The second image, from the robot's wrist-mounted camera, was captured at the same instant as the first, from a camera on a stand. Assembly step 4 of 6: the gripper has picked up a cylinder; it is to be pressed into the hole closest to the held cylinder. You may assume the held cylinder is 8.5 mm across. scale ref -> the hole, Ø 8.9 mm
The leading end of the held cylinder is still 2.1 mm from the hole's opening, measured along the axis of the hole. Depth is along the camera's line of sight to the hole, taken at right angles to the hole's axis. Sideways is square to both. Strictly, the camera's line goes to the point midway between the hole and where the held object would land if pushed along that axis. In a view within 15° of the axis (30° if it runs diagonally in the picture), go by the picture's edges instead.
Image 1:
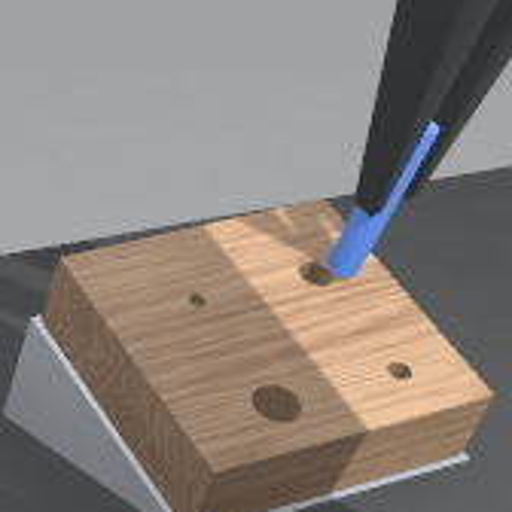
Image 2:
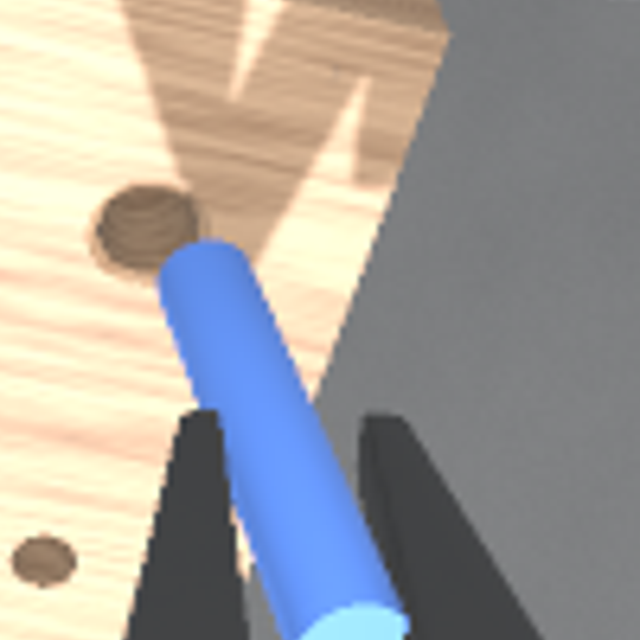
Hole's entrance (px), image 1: [316, 271]
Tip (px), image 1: [341, 267]
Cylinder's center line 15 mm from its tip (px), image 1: [367, 222]
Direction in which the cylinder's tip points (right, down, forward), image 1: [-0.24, 0.72, 0.65]
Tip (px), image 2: [205, 282]
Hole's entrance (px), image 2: [148, 234]
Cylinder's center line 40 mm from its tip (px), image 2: [329, 591]
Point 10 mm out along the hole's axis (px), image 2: [154, 298]
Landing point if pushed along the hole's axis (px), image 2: [203, 269]
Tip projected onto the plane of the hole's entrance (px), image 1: [339, 273]
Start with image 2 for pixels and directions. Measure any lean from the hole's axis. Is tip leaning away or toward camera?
toward
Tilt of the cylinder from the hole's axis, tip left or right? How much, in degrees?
Left, 9°
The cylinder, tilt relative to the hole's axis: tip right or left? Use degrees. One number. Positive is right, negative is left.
-9
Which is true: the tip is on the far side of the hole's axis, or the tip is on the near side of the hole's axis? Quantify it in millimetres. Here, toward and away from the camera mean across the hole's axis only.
Far side, 4.1 mm
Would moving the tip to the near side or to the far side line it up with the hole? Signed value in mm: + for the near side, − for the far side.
4.1
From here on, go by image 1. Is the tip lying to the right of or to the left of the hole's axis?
Right
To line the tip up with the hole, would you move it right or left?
Left
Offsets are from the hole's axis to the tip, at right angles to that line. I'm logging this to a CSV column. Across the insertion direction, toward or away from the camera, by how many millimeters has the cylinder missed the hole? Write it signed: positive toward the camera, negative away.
-2.8
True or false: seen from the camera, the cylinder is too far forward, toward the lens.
False
